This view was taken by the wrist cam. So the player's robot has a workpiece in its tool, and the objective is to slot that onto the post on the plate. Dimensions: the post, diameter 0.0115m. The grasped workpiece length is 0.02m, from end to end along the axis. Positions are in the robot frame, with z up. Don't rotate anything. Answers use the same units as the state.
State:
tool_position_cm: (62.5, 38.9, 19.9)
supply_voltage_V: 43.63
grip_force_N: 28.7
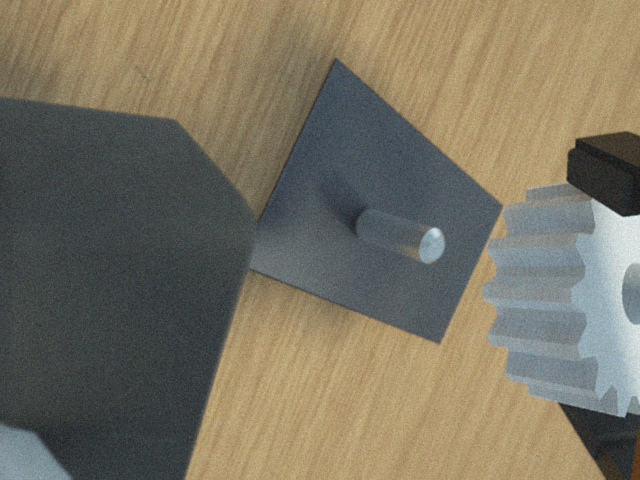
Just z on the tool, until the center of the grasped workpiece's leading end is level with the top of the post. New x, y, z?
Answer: (62.5, 38.9, 16.0)

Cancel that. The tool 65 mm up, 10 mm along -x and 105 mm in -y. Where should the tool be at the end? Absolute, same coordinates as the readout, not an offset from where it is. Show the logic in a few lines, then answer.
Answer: Now at (62.5, 38.9, 19.9)
Move by (-1.0, -10.5, 6.5)
x: 62.5 - 1.0 = 61.5
y: 38.9 - 10.5 = 28.4
z: 19.9 + 6.5 = 26.4
=> (61.5, 28.4, 26.4)
